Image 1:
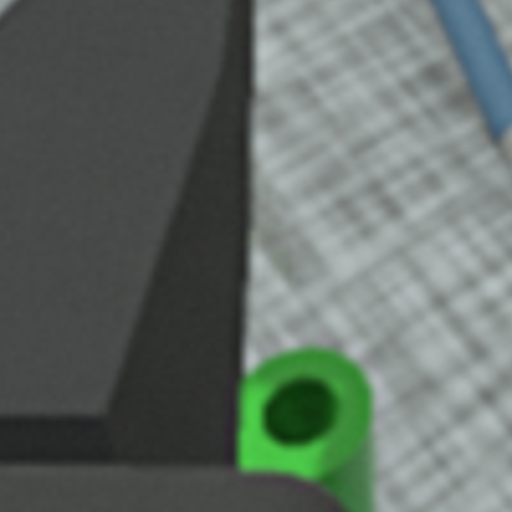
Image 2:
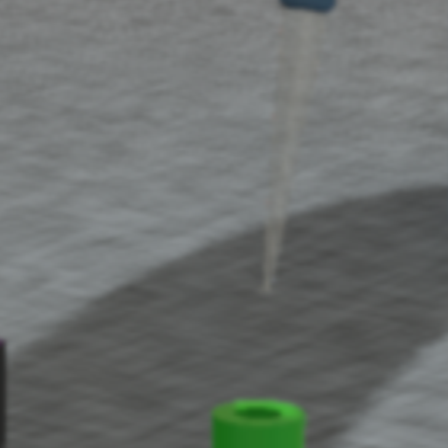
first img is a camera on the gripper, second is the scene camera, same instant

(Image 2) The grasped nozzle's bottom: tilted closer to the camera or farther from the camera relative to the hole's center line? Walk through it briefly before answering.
If it were straight, the grasped nozzle would be seen about 77° from end-on
It's seen about 87° from end-on
Its top leans 87 - 77 = 10° farther from the camera, so its bottom points closer to the camera
Final answer: closer
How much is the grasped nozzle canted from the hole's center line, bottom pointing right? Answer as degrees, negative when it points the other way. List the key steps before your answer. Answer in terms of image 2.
Bottom at (266, 291)
30 mm back along its center line: (295, 77)
If it were straight, that would be at (268, 79)
The difference has a component of 27.5 px right
At about 7.24 px/mm, that's 27.5 / 7.24 = 3.8 mm
Its top leans asin(3.8 / 30) = 7° that way, so its bottom points left
Final answer: -7
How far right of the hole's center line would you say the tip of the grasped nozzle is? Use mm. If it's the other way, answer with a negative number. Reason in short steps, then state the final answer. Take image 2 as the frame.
Bottom at (266, 291), hole at (258, 412)
Gap along the axis ≈ 18.0 mm
Pushed straight in, it lands at (264, 417)
Its miss has a component of 6.2 px right
Scale that way ≈ 7.16 px/mm
Offset = 6.2 / 7.16 = 0.9 mm
Final answer: 0.9
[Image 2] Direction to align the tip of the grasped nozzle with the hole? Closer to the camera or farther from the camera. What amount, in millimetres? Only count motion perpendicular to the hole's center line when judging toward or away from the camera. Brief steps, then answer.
Image 2: bottom at (266, 291), hole at (258, 412)
Image 1: bottom at (293, 280), hole at (300, 412)
Let g be the gap along the axis, d the offset away from image 2's camera, and s the offset to the right in image 2
s ≈ 0.9 mm
In image 2 it looks 16.8 mm out along the axis: 0.97 g + 0.26 d = 16.8
In image 1 it looks 10.7 mm out along the axis: 0.48 g - 0.78 d + 0.4 s = 10.7
Solving: g = 17.9 mm, d = -2.2 mm
Final answer: farther, 2.2 mm
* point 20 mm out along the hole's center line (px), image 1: (292, 291)
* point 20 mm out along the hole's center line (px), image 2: (259, 273)
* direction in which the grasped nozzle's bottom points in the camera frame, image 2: [-0.14, 0.99, -0.01]
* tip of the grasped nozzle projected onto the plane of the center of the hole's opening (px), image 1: (301, 387)
